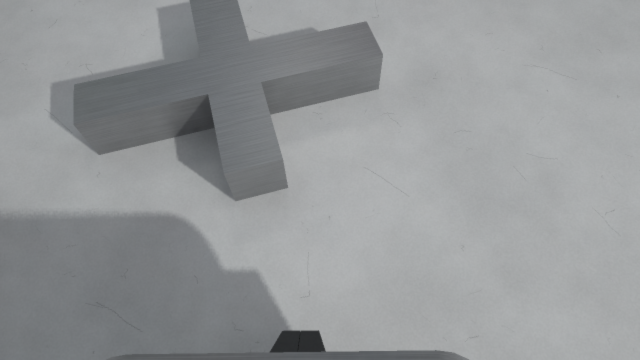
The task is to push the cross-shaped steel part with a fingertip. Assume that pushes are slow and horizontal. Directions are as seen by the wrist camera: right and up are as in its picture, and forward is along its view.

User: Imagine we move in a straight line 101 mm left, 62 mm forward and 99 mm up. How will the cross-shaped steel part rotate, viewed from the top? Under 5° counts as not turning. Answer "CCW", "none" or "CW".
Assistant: CW

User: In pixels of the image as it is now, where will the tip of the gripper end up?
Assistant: [89, 77]

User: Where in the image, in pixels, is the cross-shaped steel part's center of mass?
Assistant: [235, 86]

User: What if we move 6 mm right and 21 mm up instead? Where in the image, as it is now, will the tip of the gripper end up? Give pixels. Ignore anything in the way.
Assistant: [319, 273]

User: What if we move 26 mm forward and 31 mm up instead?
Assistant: [303, 232]

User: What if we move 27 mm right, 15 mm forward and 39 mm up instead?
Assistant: [378, 213]

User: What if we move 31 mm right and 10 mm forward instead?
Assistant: [391, 326]

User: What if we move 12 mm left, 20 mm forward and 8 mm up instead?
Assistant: [270, 295]
